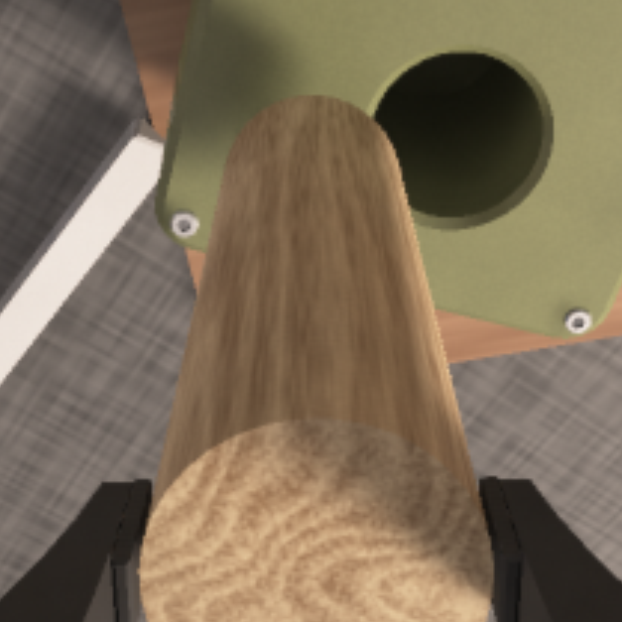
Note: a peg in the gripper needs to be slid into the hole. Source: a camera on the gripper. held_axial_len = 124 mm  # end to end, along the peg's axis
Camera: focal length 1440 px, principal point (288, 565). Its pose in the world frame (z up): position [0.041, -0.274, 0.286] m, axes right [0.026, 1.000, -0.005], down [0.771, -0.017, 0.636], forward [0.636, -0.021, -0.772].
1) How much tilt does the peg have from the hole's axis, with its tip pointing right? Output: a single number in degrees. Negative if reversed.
-1

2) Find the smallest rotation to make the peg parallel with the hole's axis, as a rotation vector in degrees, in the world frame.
[0, 11, 0]

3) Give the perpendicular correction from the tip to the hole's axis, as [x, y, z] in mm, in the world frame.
[-0.3, 23.2, 0.0]

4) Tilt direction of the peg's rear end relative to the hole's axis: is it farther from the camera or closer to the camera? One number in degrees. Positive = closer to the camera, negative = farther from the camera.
11

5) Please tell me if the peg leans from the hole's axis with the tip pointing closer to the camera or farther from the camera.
farther

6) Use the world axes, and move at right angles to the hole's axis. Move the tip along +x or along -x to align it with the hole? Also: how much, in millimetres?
0.3 mm -x
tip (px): (311, 186)
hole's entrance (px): (456, 141)
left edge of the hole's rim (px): (370, 153)
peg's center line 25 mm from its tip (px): (312, 230)
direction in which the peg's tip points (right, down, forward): [0.01, -0.47, 0.88]
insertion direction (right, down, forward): [0.00, -0.64, 0.77]
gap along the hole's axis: 14.5 mm
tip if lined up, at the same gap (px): (465, 180)
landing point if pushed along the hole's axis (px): (311, 146)
